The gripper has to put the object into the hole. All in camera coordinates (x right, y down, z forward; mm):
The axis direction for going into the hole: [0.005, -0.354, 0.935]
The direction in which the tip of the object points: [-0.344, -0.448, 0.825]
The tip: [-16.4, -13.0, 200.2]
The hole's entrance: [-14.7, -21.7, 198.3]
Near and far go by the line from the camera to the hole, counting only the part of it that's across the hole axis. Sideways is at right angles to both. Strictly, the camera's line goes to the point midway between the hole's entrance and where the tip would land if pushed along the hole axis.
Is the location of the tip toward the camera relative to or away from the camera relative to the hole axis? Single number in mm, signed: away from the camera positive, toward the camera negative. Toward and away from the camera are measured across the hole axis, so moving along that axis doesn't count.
+9.0

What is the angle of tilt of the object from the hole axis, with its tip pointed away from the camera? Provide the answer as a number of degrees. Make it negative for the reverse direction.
-1

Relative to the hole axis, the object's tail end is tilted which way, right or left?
right
